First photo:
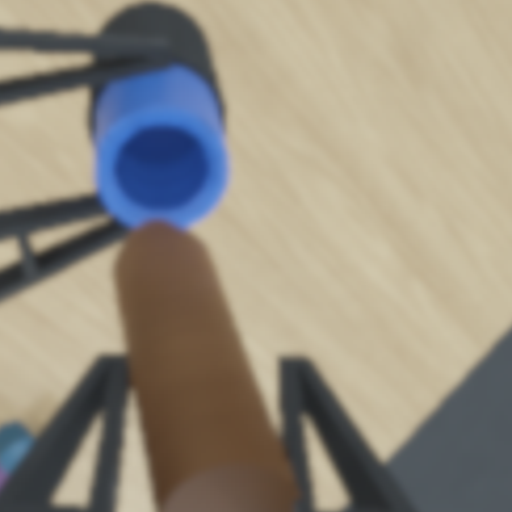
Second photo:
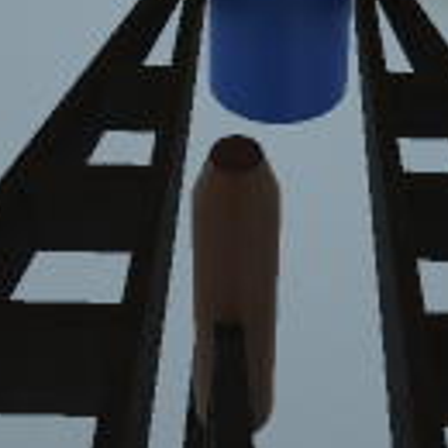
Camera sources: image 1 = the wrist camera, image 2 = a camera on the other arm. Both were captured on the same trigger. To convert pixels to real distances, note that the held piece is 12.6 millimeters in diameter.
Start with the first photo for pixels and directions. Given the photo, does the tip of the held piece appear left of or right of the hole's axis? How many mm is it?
Left, 1.7 mm
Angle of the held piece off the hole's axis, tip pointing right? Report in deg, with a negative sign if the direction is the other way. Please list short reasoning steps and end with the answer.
Tip at (155, 243)
50 mm back along its center line: (225, 502)
If it were straight, that would be at (174, 508)
The difference has a component of 51.9 px right
At about 11.55 px/mm, that's 51.9 / 11.55 = 4.5 mm
Its rear end leans asin(4.5 / 50) = 5° that way, so its tip points left
Final answer: -5
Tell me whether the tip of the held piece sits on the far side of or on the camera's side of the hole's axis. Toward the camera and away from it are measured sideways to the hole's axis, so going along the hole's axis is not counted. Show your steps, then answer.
The first photo: tip at (155, 243), hole at (162, 172)
The second photo: tip at (236, 154), hole at (277, 82)
Let g be the gap along the axis, d the offset away from the first photo's camera, and s the offset to the right in the first photo
s ≈ -1.7 mm
In the first photo it looks 9.1 mm out along the axis: 0.4 g + 0.92 d + 0.01 s = 9.1
In the second photo it looks 9.5 mm out along the axis: 0.82 g + 0.05 d - 0.57 s = 9.5
Solving: g = 10.1 mm, d = 5.5 mm
Final answer: Far side
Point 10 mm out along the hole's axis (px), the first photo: (165, 203)
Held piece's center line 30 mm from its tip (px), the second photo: (235, 304)
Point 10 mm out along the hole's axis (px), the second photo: (276, 144)
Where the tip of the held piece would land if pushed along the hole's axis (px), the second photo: (236, 91)
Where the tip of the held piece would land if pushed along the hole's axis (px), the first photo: (153, 210)
